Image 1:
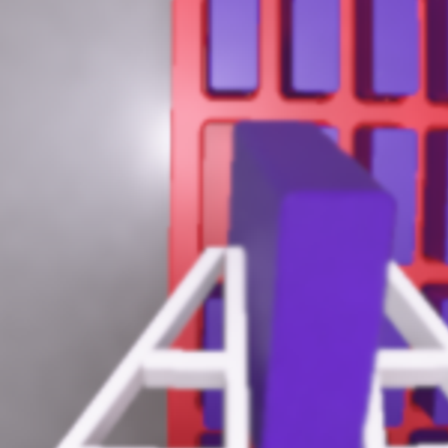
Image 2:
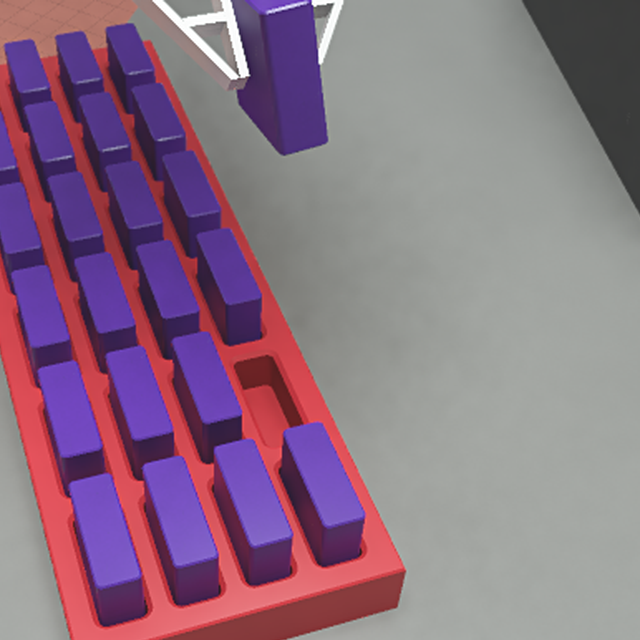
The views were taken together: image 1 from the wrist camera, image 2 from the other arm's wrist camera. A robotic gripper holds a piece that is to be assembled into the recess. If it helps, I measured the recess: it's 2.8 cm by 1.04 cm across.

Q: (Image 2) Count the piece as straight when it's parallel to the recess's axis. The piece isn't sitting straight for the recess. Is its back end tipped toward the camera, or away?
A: Away

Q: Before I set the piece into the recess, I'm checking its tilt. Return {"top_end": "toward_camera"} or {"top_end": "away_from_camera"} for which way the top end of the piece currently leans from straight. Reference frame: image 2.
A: {"top_end": "away_from_camera"}

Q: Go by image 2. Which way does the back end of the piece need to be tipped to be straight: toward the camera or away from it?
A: The back end needs to be tipped toward the camera.

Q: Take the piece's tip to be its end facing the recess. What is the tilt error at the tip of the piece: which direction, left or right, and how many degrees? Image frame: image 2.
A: Right, 10°

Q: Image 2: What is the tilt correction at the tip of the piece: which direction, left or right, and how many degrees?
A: Left, 10°

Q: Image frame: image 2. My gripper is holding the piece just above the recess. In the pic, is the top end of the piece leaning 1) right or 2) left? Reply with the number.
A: 2
